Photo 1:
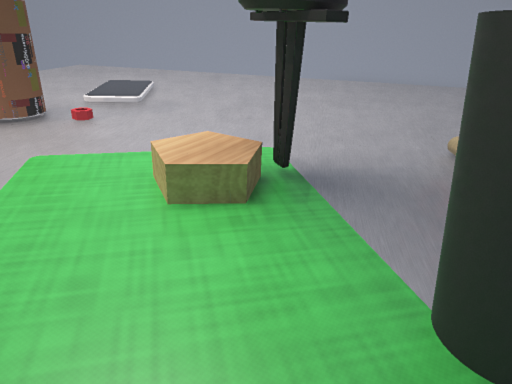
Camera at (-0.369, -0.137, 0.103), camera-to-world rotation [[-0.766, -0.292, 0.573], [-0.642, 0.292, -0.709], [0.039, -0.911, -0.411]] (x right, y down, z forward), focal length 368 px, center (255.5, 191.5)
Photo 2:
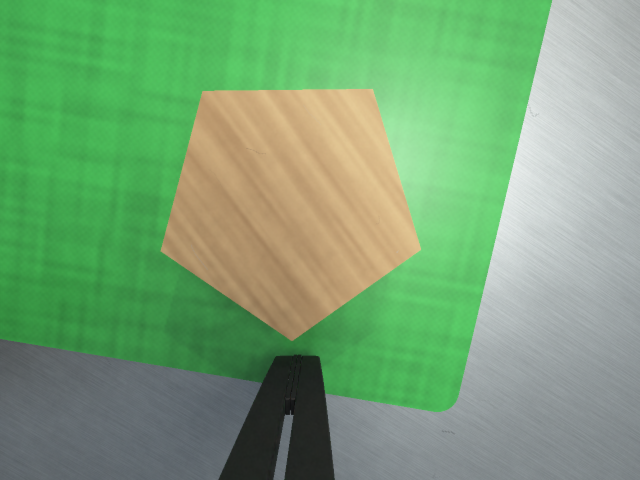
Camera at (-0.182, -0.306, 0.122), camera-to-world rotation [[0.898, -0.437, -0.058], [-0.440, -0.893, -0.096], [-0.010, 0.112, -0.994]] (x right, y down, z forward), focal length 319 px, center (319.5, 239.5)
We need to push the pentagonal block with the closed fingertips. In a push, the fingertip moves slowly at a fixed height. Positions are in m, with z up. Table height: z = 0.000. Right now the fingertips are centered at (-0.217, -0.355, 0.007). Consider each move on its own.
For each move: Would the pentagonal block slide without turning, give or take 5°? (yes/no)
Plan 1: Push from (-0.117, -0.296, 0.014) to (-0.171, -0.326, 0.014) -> no
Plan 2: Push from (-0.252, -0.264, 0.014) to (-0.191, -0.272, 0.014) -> no
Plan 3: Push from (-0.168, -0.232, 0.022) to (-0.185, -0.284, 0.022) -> yes
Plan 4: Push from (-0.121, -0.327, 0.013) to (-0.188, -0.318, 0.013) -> no
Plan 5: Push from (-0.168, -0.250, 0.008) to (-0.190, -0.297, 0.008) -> yes
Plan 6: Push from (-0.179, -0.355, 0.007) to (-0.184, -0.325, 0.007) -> yes
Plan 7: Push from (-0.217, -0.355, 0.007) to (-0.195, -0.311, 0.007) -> yes
